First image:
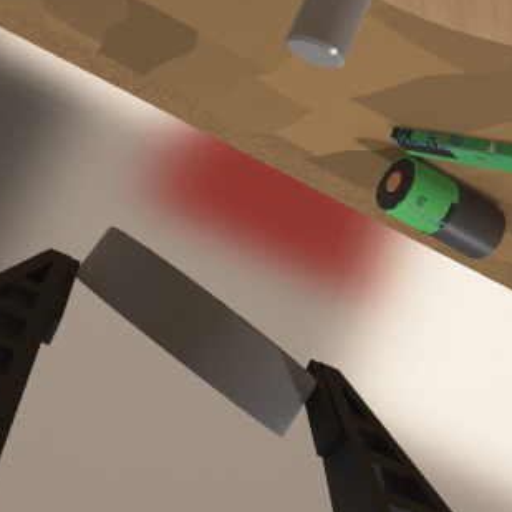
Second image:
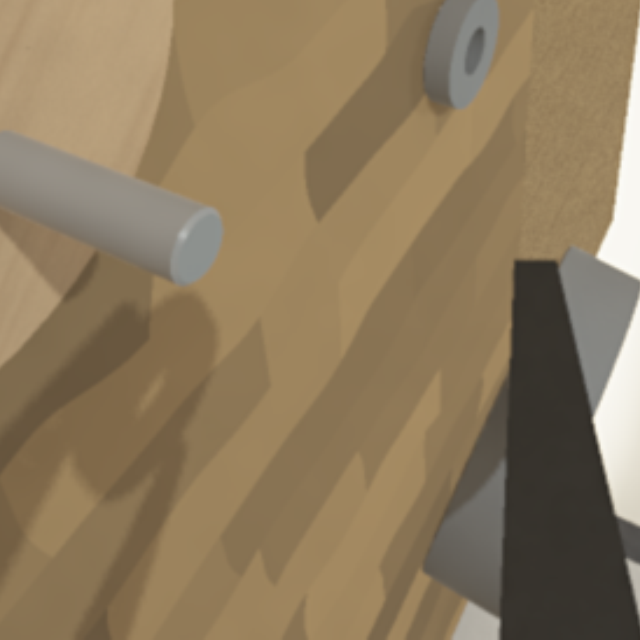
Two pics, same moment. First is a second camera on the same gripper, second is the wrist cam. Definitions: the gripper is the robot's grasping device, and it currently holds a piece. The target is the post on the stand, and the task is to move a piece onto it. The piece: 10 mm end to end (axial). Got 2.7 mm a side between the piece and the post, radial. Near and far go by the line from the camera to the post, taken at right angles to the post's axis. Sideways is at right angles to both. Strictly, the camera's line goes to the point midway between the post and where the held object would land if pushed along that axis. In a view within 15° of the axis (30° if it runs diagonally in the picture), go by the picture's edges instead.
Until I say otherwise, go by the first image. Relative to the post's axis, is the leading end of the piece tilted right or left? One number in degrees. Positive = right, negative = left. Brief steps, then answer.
Leading end at (210, 302)
10 mm back along its center line: (174, 354)
If it were straight, that would be at (184, 361)
The difference has a component of 12.5 px left
At about 6.28 px/mm, that's 12.5 / 6.28 = 2.0 mm
Its rear end leans asin(2.0 / 10) = 12° that way, so its leading end points right
So: 12
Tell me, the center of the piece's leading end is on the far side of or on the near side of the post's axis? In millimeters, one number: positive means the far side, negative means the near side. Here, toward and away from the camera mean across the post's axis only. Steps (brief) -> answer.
The first image: leading end at (210, 302), post at (313, 54)
The second image: leading end at (499, 399), post at (201, 248)
Let g be the gap along the axis, d the offset away from the first image's camera, and s the offset to the right in the first image
s ≈ 1.1 mm
In the first image it looks 43.9 mm out along the axis: 0.94 g + 0.34 d = 43.9
In the second image it looks 3.2 mm across the axis (down is positive): -0.95 d - 0.32 s = 3.2
Solving: g = 48.1 mm, d = -3.7 mm
So: -3.7
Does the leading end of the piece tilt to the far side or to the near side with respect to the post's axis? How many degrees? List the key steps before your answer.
If it were straight, the piece would be seen about 90° from end-on
It's seen about 87° from end-on
Its rear end leans 90 - 87 = 3° to the near side, so its leading end points to the far side
So: 3 degrees to the far side
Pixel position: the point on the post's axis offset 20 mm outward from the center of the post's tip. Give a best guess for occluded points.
(270, 151)
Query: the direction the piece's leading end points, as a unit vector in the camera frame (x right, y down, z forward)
[0.59, -0.76, 0.26]
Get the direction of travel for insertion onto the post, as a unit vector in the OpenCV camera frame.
[0.42, -0.87, 0.25]
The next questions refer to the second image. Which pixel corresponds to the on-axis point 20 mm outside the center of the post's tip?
(319, 296)
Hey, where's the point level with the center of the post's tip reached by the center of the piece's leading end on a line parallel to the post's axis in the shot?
(184, 266)
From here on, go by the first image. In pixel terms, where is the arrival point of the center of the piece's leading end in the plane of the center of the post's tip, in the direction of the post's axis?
(321, 50)
